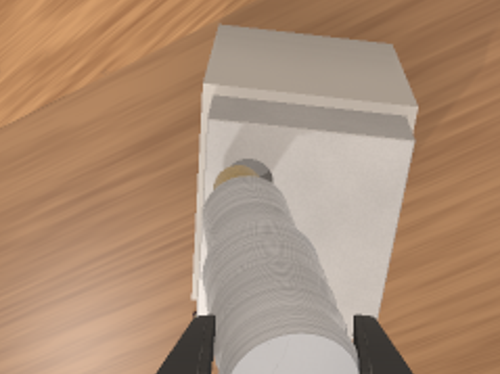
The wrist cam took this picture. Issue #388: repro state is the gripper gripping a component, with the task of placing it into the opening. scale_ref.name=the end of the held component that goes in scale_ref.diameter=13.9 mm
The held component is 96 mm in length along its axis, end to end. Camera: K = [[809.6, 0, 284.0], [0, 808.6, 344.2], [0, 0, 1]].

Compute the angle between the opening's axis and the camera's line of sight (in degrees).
24°
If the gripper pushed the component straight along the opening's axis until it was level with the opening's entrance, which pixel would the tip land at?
x=237, y=182
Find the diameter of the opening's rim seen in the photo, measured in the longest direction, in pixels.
49 px
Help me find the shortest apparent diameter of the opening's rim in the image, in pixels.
46 px
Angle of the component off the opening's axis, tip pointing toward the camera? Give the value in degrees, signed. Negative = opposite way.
-1
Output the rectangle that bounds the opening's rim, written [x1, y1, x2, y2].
[224, 158, 273, 204]
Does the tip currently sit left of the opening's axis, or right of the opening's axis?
left
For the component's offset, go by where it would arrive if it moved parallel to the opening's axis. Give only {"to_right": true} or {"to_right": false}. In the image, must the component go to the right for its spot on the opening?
{"to_right": true}
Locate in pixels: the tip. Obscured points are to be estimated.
x=237, y=187
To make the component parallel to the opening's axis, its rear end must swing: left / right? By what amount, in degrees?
left, 9°
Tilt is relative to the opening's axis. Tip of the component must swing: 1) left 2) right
2
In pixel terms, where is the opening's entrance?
x=248, y=182
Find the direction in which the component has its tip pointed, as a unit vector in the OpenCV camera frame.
[-0.16, -0.56, 0.81]
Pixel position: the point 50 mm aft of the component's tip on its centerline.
x=260, y=272
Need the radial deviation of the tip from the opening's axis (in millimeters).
3.1 mm
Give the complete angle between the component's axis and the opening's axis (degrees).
9°
